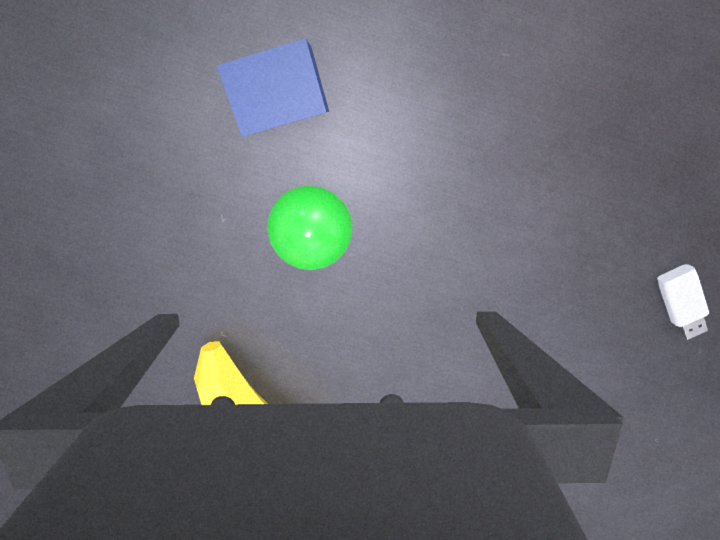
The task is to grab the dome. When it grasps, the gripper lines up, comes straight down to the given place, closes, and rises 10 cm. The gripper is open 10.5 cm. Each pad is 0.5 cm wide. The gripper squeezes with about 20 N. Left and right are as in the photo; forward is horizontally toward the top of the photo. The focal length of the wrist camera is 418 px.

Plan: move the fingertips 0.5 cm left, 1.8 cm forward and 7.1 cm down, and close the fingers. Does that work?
No

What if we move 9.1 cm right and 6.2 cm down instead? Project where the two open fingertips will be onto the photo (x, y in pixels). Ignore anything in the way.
[414, 258] and [625, 256]

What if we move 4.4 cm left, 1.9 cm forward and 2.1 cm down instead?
[76, 248] and [352, 246]

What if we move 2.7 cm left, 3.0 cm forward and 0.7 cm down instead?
[92, 231] and [400, 230]

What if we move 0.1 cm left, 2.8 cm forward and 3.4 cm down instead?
[198, 217] and [458, 215]

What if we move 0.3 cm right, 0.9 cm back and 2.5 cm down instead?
[214, 309] and [465, 307]

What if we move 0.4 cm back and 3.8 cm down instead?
[214, 286] and [451, 284]

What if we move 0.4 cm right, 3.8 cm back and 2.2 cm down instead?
[222, 372] and [463, 370]

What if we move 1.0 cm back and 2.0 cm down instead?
[202, 317] and [460, 315]
